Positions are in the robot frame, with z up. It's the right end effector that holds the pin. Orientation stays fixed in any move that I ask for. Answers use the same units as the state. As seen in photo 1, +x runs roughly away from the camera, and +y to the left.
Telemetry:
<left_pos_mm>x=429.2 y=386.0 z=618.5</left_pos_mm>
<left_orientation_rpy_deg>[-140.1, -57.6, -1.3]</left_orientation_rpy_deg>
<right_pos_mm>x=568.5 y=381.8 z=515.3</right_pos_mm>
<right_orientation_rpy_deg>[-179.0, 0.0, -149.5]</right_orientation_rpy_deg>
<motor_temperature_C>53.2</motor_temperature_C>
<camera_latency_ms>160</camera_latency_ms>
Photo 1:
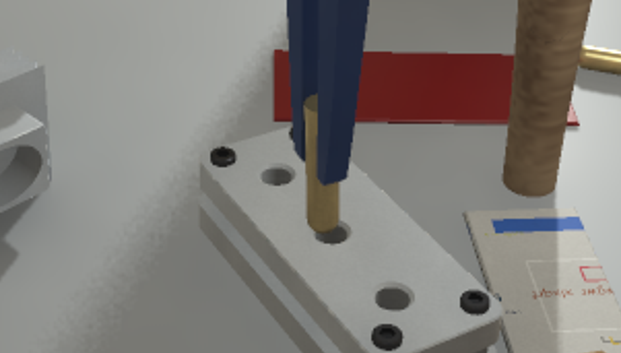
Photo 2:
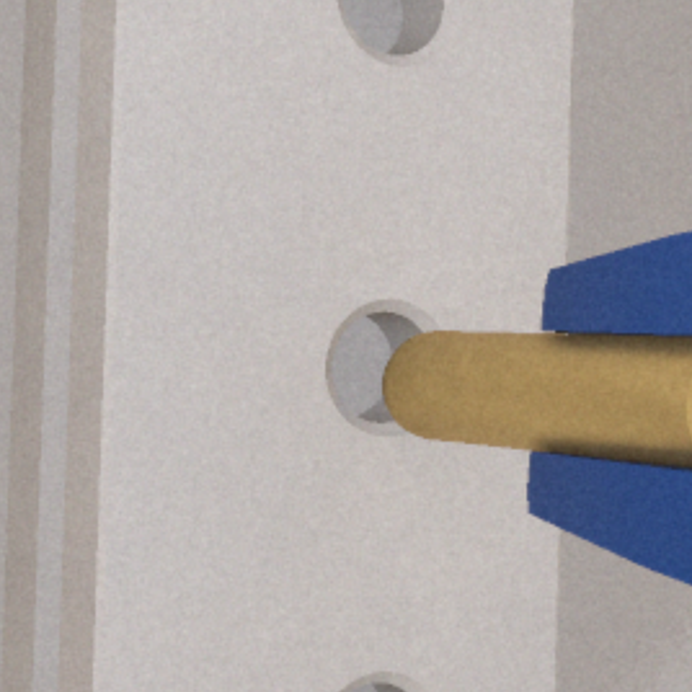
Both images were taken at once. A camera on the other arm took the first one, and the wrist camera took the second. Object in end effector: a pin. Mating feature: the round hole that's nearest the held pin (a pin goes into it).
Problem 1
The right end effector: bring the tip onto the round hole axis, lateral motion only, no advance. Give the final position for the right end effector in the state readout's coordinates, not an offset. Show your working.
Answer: Now at x=568.5 y=381.8 z=515.3
Move by x=0.0 y=-1.8 z=0.0
x: 568.5 + 0.0 = 568.5
y: 381.8 - 1.8 = 380.0
z: 515.3 + 0.0 = 515.3
Answer: x=568.5 y=380.0 z=515.3
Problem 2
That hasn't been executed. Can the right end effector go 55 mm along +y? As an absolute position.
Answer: x=568.5 y=436.8 z=515.3
